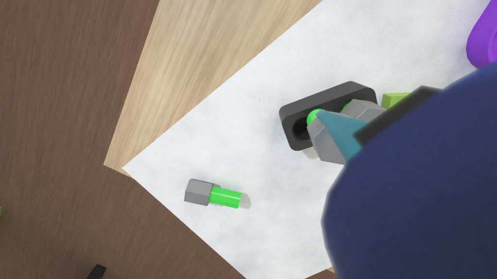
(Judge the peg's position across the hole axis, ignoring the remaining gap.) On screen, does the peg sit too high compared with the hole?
Yes
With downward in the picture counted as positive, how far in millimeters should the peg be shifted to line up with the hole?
+12.3 mm
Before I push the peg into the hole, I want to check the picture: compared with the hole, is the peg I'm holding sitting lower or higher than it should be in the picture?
higher
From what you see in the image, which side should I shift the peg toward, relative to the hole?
The left
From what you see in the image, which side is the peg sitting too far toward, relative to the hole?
The right
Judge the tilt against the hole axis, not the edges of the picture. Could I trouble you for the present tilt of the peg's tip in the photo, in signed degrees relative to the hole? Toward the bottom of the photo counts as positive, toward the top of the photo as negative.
+7.1°
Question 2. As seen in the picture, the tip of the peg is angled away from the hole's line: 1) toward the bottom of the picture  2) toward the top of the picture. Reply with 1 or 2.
1
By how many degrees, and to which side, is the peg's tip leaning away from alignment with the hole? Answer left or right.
3.9 degrees, right
